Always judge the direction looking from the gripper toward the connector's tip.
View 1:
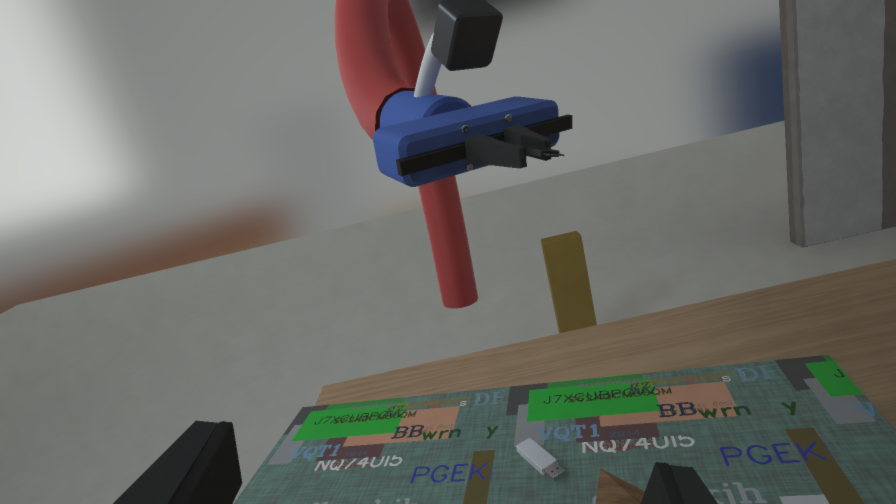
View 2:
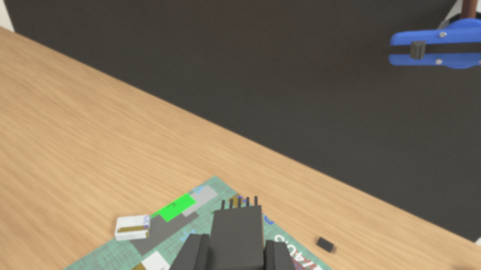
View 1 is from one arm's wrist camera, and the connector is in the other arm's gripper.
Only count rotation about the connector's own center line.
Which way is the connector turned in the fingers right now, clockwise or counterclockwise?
counterclockwise
